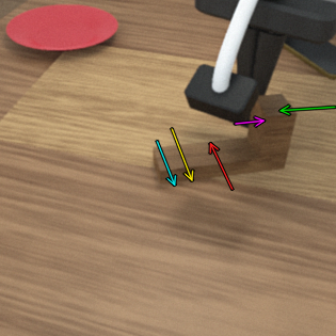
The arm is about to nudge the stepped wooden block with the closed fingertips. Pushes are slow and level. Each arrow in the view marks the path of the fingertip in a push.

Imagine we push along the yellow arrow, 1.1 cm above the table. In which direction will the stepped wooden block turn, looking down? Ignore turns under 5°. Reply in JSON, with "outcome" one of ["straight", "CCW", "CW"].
{"outcome": "CCW"}
